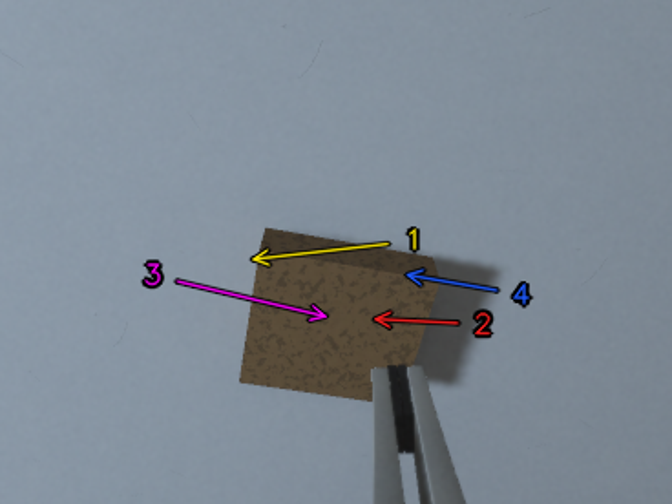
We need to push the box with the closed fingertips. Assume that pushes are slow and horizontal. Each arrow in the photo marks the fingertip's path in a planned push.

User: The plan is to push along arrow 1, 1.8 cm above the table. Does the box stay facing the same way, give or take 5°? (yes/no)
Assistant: no
